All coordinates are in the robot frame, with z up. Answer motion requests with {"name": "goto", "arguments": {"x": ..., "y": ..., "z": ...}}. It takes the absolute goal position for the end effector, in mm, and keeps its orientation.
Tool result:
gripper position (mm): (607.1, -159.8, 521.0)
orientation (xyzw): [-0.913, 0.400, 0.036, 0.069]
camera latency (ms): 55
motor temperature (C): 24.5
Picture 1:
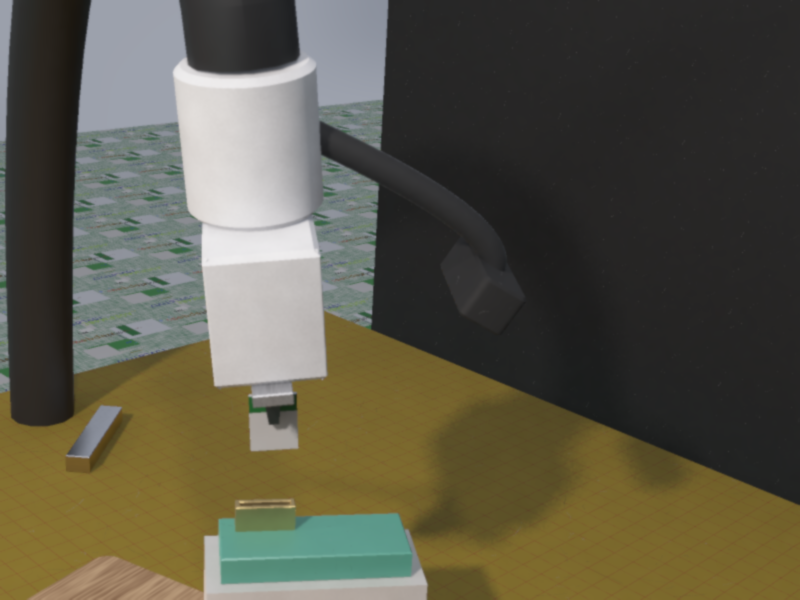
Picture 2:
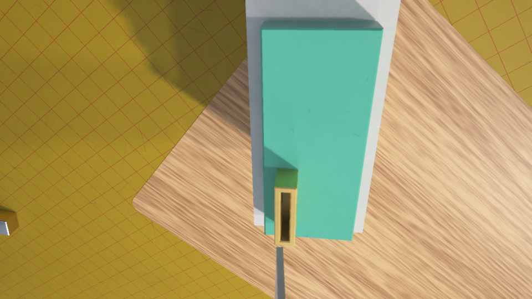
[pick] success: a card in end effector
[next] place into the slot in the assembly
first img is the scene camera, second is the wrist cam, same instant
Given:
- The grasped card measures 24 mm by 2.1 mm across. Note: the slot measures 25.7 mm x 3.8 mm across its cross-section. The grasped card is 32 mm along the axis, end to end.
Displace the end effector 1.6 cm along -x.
{"name": "goto", "arguments": {"x": 591.1, "y": -159.8, "z": 521.0}}
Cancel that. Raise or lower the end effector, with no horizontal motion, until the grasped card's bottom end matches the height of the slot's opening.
{"name": "goto", "arguments": {"x": 607.1, "y": -159.8, "z": 490.3}}
